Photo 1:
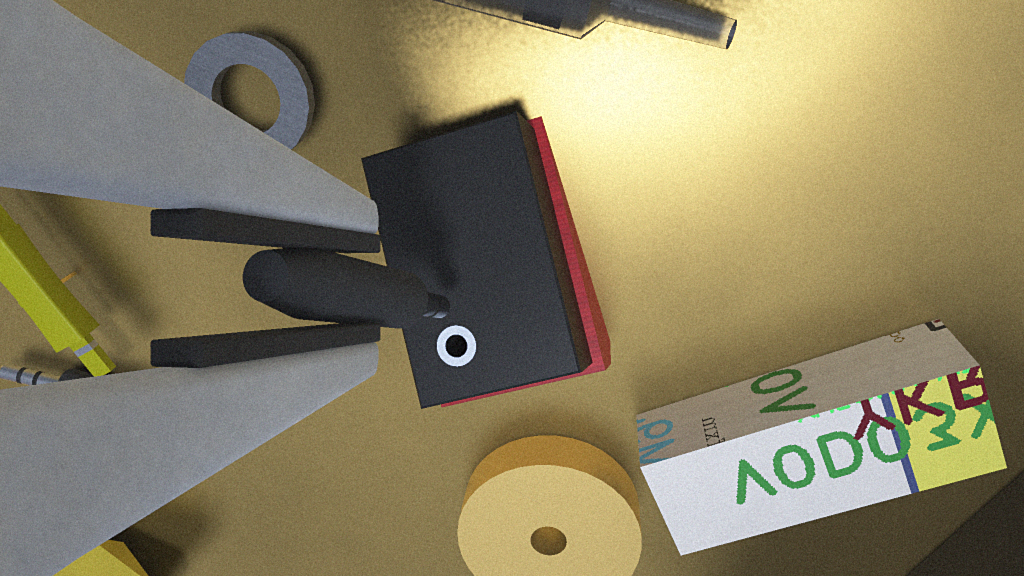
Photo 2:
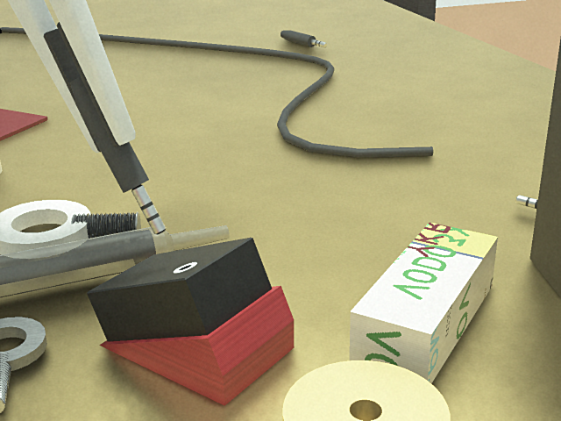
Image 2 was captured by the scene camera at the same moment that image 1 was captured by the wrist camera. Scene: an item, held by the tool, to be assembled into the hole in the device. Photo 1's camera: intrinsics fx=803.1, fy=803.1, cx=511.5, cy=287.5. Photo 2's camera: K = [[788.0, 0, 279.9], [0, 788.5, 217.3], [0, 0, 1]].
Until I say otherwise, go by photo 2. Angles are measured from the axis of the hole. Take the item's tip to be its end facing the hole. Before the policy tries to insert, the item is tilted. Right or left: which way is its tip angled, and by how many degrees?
Right, 6.1 degrees
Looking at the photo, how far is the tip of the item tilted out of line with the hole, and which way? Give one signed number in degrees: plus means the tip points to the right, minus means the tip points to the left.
6.1°
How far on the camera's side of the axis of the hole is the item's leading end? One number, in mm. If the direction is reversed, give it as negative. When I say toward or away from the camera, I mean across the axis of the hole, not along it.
-6.3
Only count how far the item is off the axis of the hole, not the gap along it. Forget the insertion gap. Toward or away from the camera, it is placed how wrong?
Too far away from the camera
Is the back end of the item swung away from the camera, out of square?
Yes
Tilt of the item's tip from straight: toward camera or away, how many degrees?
Toward, 3.2°
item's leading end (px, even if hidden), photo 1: (440, 306)
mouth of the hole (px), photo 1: (456, 345)
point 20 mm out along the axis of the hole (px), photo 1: (415, 357)
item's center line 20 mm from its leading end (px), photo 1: (381, 296)
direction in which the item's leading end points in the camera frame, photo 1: [0.28, 0.09, 0.95]
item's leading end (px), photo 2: (161, 232)
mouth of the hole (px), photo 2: (185, 267)
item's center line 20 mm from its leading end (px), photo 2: (125, 166)
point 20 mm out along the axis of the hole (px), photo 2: (156, 197)
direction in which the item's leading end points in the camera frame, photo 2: [0.45, 0.88, 0.14]
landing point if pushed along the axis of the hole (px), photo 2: (174, 267)
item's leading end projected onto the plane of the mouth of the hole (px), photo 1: (459, 304)
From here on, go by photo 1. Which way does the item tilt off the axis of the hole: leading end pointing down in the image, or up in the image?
down
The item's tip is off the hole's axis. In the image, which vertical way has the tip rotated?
Down
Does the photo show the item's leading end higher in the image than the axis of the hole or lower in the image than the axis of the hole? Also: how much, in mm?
6.5 mm higher
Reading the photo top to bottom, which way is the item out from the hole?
Toward the top
